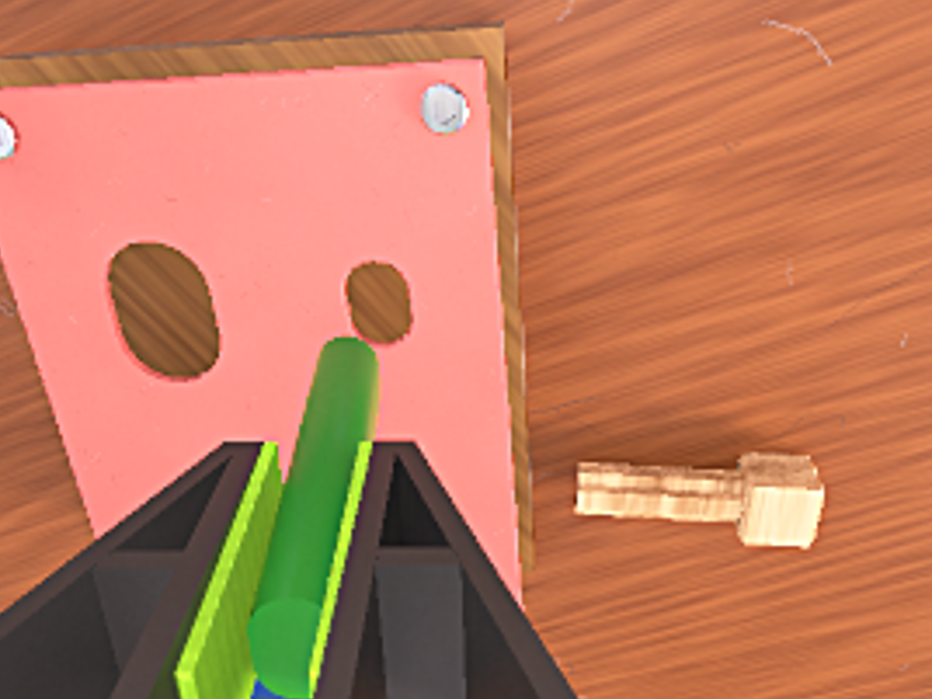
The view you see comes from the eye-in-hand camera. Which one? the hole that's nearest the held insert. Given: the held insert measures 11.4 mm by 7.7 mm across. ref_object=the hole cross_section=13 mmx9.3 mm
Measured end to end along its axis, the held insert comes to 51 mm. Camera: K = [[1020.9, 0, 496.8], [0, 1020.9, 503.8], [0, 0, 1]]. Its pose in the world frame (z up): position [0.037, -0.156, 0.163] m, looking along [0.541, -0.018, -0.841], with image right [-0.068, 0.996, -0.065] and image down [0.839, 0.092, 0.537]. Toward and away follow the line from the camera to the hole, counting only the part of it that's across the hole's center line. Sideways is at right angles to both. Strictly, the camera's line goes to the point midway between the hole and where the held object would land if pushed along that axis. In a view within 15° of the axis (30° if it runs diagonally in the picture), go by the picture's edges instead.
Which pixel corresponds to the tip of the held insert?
(349, 377)

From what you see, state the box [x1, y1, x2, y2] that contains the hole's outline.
[344, 262, 411, 347]

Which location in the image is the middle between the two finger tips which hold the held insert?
(325, 497)

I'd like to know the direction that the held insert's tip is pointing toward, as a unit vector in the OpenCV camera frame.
[-0.03, -0.55, 0.83]

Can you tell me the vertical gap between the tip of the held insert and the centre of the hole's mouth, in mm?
22.6 mm

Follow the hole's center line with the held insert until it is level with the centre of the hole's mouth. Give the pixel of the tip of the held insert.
(378, 310)

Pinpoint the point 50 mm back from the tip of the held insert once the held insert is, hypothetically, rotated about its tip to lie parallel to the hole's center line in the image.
(240, 630)

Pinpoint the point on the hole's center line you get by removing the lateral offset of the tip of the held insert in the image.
(348, 372)

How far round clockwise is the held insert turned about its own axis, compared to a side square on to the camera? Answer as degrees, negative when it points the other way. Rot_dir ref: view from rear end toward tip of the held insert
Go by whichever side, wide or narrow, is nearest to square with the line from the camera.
-14.8

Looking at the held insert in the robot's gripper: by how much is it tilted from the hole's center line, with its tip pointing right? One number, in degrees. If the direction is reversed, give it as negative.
-5.6

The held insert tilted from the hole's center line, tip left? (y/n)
yes

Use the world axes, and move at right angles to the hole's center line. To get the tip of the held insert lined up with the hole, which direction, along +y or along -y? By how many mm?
-y, 0.1 mm

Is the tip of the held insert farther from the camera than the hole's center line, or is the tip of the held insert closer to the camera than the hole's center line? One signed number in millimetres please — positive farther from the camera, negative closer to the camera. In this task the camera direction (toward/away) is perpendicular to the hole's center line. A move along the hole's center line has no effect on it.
0.5

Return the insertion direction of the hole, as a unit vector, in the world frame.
[0.00, 0.00, -1.00]

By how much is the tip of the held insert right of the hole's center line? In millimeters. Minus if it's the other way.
0.3

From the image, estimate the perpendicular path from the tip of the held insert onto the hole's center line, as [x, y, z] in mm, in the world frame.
[-0.6, -0.1, 0.0]

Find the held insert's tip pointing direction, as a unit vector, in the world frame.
[-0.01, -0.10, -0.99]
